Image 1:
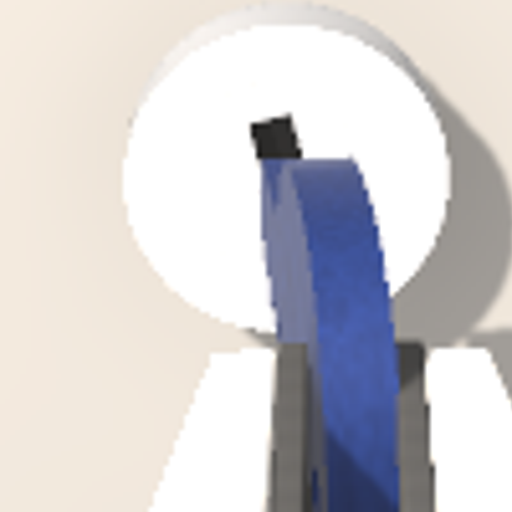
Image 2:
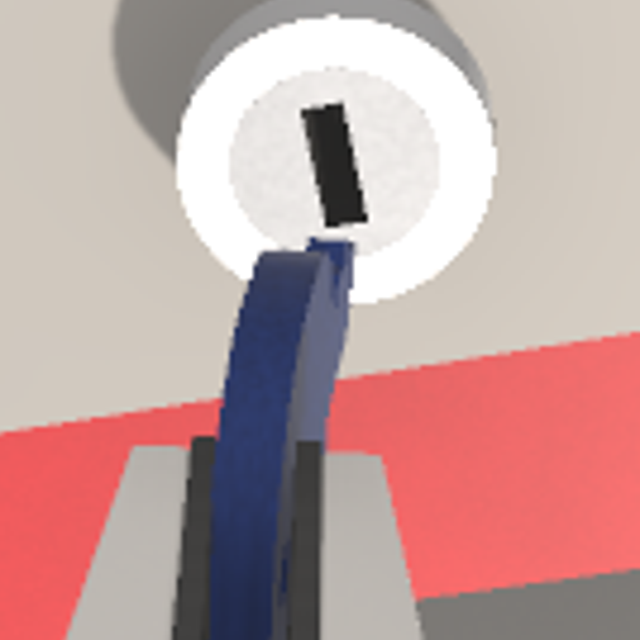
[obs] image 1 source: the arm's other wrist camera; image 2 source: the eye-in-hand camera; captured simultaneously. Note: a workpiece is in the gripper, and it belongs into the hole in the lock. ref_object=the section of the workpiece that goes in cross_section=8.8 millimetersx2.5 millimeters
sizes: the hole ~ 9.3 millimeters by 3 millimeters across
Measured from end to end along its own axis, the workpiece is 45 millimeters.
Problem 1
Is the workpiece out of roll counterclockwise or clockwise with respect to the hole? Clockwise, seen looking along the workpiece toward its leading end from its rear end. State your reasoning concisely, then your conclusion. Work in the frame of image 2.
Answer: Across its leading end, its midline runs from (316, 257) to (354, 260)
Matched to the hole, that would run from (316, 261) to (354, 256)
So it's rolled about 14° clockwise
So: clockwise

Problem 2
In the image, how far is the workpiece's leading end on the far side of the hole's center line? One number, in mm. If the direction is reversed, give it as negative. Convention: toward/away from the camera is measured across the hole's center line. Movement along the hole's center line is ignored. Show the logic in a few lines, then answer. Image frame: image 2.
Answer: Image 2: leading end at (335, 258), hole at (334, 166)
Image 1: leading end at (280, 207), hole at (287, 181)
Let g be the gap along the axis, d the offset away from image 2's camera, and s the offset to the right in image 2
s ≈ 0.5 mm
In image 2 it looks 6.1 mm out along the axis: 0.42 g + 0.91 d = 6.1
In image 1 it looks 1.6 mm out along the axis: 0.33 g - 0.94 d - 0.03 s = 1.6
Solving: g = 10.4 mm, d = 1.9 mm
So: +1.9

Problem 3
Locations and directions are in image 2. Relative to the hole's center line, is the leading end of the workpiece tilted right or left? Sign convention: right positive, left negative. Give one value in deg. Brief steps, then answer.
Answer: Leading end at (335, 258)
30 mm back along its center line: (276, 479)
If it were straight, that would be at (318, 492)
The difference has a component of 42.6 px left
At about 17.53 px/mm, that's 42.6 / 17.53 = 2.4 mm
Its rear end leans asin(2.4 / 30) = 5° that way, so its leading end points right
So: +5

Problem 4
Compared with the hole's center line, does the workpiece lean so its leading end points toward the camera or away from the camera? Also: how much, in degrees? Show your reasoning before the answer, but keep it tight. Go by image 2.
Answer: Leading end at (335, 258)
30 mm back along its center line: (276, 479)
If it were straight, that would be at (318, 492)
The difference has a component of 8.6 px toward the camera
At about 14.8 px/mm, that's 8.6 / 14.8 = 0.6 mm
Its rear end leans asin(0.6 / 30) = 1° that way, so its leading end points away from the camera
So: 1° away
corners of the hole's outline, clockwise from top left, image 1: (247, 124), (290, 113), (325, 238), (283, 249)
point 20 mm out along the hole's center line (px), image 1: (290, 292)
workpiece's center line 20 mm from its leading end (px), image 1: (311, 336)
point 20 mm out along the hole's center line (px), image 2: (324, 297)
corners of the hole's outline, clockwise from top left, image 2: (300, 109), (343, 101), (368, 221), (326, 228)
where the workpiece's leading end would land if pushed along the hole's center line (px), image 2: (340, 191)
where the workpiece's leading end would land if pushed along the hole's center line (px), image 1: (279, 154)

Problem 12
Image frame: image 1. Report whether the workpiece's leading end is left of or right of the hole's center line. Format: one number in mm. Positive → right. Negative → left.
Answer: -0.5
